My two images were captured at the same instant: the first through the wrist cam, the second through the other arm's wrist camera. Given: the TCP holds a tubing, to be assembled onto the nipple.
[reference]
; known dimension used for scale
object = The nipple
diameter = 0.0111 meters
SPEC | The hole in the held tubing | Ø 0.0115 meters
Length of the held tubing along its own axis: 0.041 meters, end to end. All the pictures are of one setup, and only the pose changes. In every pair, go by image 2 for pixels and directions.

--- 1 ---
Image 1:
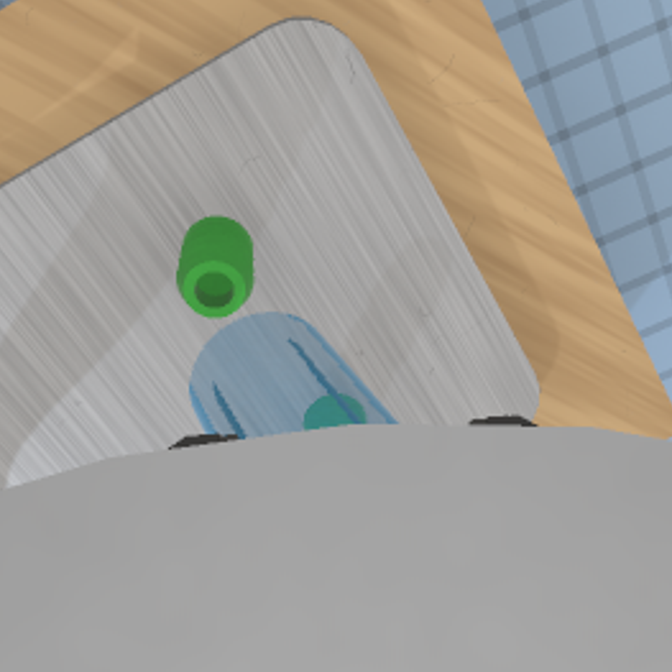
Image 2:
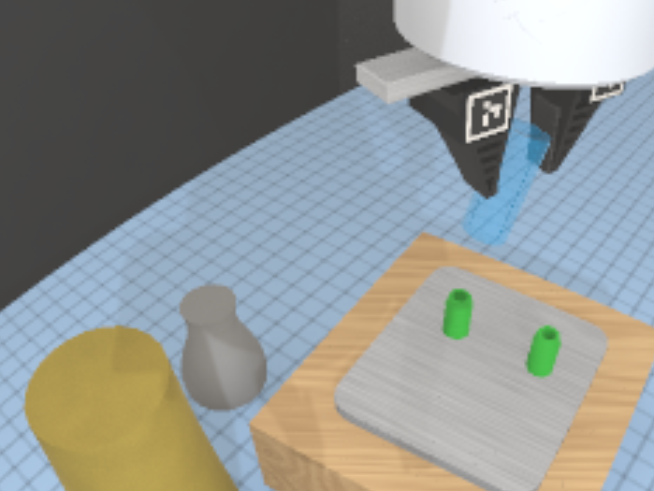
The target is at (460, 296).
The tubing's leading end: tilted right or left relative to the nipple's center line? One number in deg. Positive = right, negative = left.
-13
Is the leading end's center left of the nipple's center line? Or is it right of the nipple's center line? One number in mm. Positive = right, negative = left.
5.0
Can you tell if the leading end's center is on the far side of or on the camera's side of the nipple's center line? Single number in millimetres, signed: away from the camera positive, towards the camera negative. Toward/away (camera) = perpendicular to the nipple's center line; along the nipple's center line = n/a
3.8

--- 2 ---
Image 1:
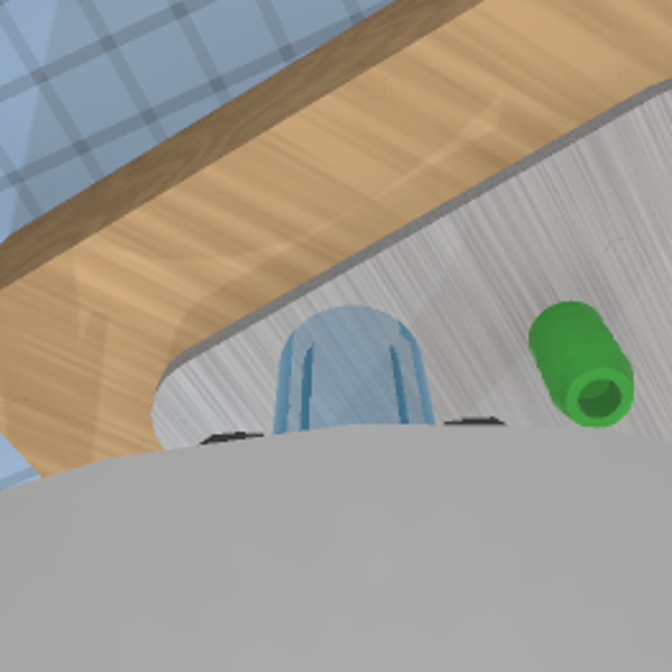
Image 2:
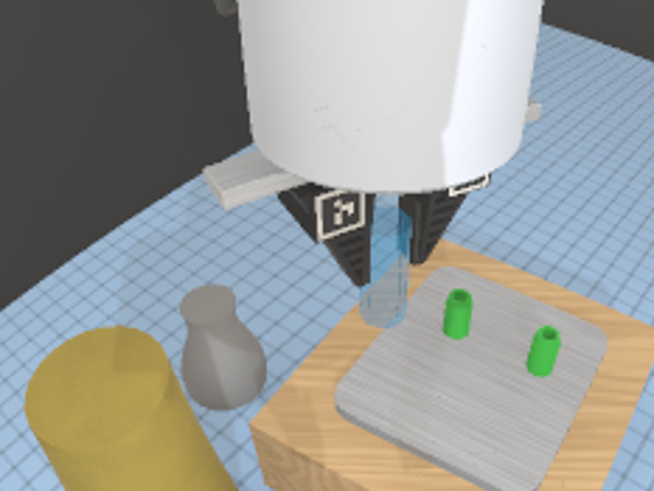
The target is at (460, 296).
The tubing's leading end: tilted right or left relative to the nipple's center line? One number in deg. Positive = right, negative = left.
0
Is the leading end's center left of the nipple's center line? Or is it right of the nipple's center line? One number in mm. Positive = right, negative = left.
-28.2
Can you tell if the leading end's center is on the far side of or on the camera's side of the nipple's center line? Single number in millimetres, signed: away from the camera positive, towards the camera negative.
-12.8

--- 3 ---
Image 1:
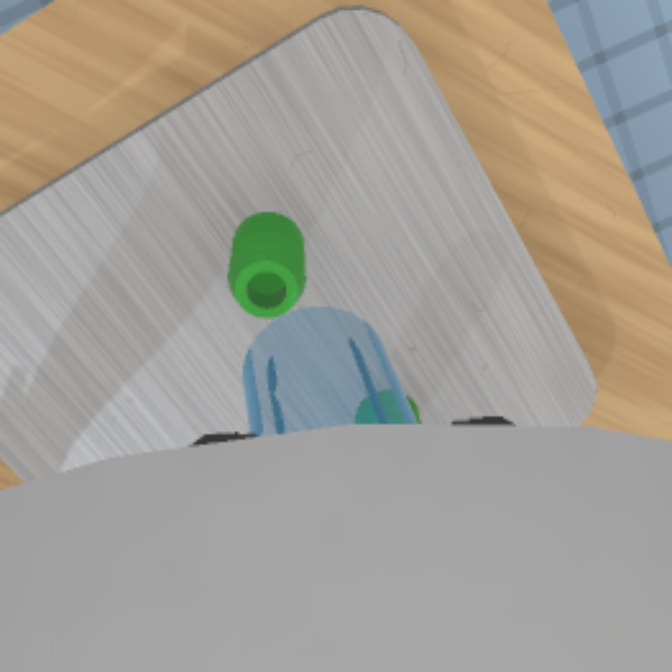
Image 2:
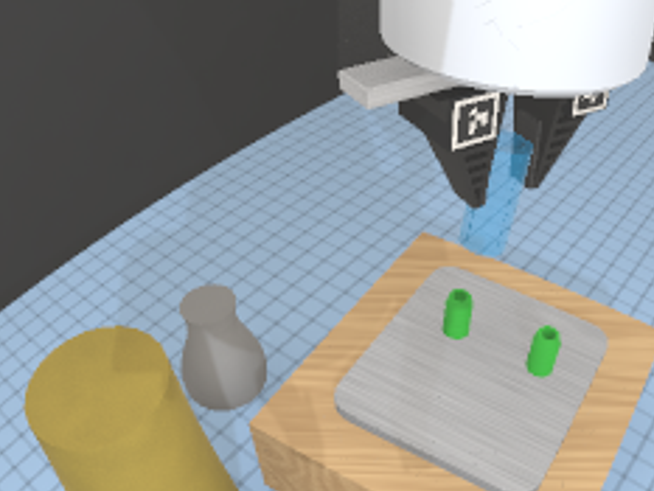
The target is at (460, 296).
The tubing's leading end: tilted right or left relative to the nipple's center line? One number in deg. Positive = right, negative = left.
-5
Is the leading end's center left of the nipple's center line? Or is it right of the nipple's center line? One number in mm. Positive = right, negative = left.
5.1
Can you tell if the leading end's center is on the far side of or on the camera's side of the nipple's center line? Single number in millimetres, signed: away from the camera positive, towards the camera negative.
3.5
